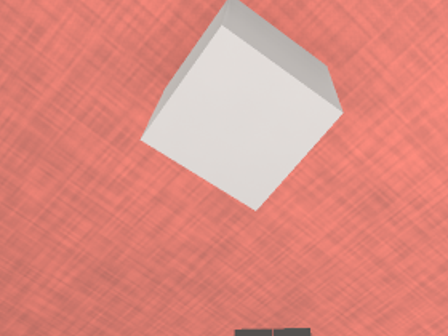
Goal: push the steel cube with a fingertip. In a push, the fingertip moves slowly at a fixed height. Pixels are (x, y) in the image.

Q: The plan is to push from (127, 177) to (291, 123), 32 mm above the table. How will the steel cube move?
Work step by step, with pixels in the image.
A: In the image, it goes mostly right.
The center of mass is at (243, 99).
The push's line passes below the center of mass.
Pushing right, below the center of mass, turns it counterclockwise.
Answer: It slides, and turns counterclockwise by about 40° (seen from above).
